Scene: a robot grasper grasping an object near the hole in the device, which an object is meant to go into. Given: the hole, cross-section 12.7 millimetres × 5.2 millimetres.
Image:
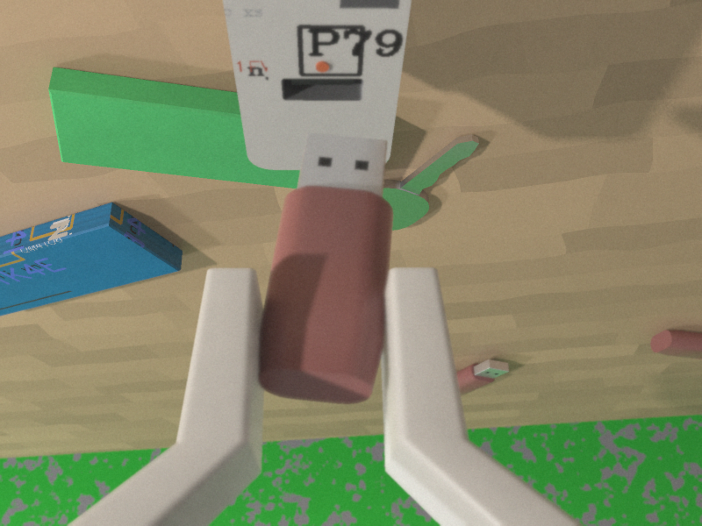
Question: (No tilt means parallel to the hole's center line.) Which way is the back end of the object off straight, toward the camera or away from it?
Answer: Toward the camera, by 8°.
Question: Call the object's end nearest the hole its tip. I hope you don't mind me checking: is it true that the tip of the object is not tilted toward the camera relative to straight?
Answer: Yes
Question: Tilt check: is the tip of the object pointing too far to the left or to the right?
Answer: right
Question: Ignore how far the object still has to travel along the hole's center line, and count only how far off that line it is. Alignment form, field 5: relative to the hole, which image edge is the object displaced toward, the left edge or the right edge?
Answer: Right edge
